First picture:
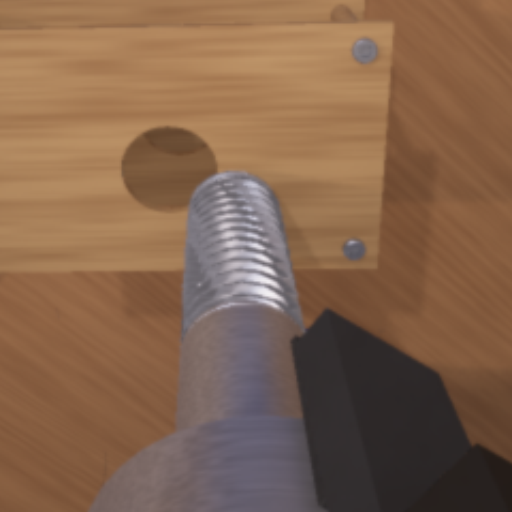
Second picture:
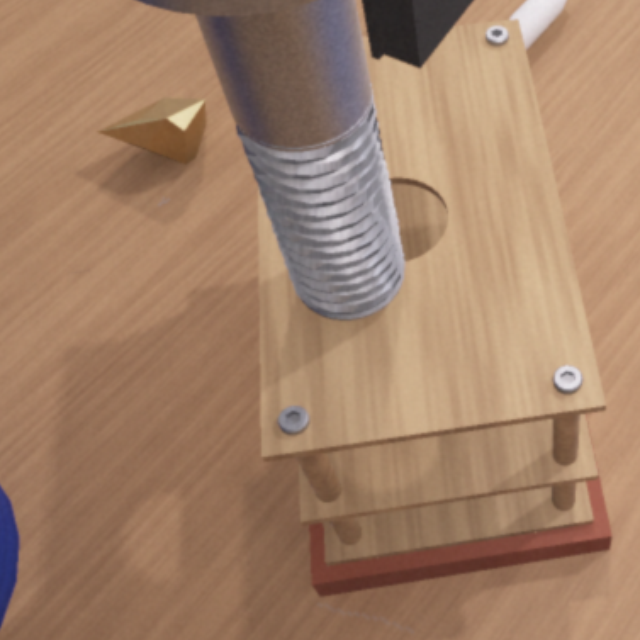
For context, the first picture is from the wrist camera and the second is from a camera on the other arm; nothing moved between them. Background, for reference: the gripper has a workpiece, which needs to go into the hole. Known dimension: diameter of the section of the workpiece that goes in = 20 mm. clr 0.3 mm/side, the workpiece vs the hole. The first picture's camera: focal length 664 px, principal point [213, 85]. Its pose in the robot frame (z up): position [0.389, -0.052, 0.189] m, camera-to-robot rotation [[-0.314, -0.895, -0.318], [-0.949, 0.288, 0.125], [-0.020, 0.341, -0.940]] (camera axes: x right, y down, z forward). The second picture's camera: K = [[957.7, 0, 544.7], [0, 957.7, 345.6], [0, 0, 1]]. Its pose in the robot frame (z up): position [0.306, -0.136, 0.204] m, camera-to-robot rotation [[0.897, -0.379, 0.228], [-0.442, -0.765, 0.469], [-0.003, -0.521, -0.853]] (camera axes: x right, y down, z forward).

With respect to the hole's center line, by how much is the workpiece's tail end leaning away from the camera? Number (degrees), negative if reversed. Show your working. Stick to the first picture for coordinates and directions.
If it were straight, the workpiece would be seen about 31° from end-on
It's seen about 29° from end-on
Its tail end leans 31 - 29 = 2° closer to the camera, so its tip points farther from the camera
Final answer: -2
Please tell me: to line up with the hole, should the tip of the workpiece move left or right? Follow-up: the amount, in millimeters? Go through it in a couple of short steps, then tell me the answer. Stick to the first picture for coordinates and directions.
Tip at [233, 210], hole at [169, 170]
Gap along the axis ≈ 2.2 mm
Pushed straight in, it lands at [233, 205]
Its miss has a component of 66.6 px right
Scale that way ≈ 4.65 px/mm
Offset = 66.6 / 4.65 = 14.3 mm
Final answer: left, 14.3 mm
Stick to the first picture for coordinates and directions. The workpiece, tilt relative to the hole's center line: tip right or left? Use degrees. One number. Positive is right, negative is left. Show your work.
Tip at [233, 210]
50 mm back along its center line: [246, 385]
If it were straight, that would be at [237, 391]
The difference has a component of 8.6 px right
At about 7.01 px/mm, that's 8.6 / 7.01 = 1.2 mm
Its tail end leans asin(1.2 / 50) = 1° that way, so its tip points left
Final answer: -1
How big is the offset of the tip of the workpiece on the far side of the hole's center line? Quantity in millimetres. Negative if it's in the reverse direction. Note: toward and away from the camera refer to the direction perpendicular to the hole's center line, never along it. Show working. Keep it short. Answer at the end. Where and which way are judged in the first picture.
The first picture: tip at [233, 210], hole at [169, 170]
The second picture: tip at [350, 276], hole at [393, 219]
Let g be the gap along the axis, d the offset away from the first picture's camera, and s the offset to the right in the first picture
s ≈ 14.3 mm
In the first picture it looks 6.0 mm out along the axis: 0.46 g + 0.88 d - 0.1 s = 6.0
In the second picture it looks -8.4 mm out along the axis: 0.64 g + 0.14 d - 0.76 s = -8.4
Solving: g = 2.3 mm, d = 7.3 mm
Final answer: 7.3
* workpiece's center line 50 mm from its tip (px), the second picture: [292, 63]
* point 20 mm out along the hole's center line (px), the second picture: [377, 144]
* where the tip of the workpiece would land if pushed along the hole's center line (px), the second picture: [352, 283]
